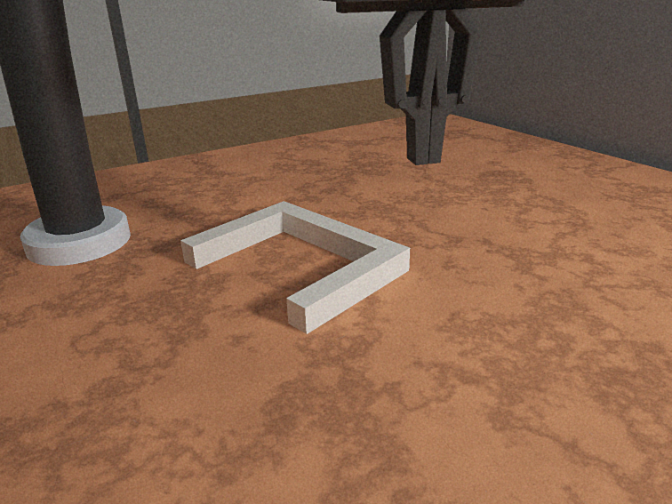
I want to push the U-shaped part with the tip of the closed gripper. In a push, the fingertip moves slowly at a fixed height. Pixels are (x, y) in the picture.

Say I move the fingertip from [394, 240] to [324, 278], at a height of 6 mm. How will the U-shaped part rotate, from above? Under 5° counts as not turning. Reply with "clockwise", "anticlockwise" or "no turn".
clockwise

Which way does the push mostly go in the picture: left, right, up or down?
left
